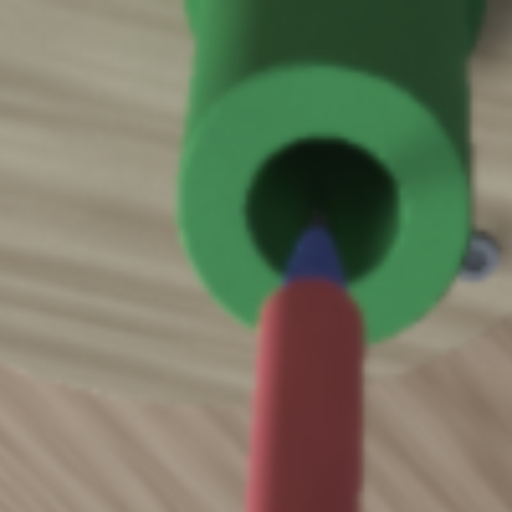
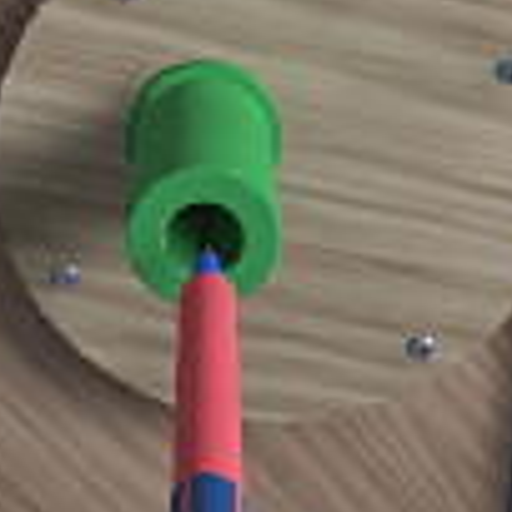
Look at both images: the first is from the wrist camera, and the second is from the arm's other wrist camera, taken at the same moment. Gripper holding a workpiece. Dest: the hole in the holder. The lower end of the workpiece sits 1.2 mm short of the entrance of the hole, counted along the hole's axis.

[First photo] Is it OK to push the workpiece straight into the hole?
Yes. It's lined up and straight, so slide it straight in.
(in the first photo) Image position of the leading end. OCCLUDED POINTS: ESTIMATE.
[317, 216]
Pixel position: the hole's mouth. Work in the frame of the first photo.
[325, 214]
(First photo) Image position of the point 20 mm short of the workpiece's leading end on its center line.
[311, 348]
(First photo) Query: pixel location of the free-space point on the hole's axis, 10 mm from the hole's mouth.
[323, 277]
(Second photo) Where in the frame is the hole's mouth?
[203, 240]
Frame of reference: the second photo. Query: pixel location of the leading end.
[207, 246]
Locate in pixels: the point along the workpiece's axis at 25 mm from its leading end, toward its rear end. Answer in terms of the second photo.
[207, 323]
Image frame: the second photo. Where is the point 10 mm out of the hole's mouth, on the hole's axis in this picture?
[203, 269]
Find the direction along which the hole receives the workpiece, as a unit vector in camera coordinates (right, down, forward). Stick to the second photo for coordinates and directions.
[0.00, -0.41, 0.91]
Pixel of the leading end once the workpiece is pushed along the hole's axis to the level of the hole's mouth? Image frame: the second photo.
[207, 242]
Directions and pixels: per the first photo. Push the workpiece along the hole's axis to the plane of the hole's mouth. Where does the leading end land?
[318, 208]
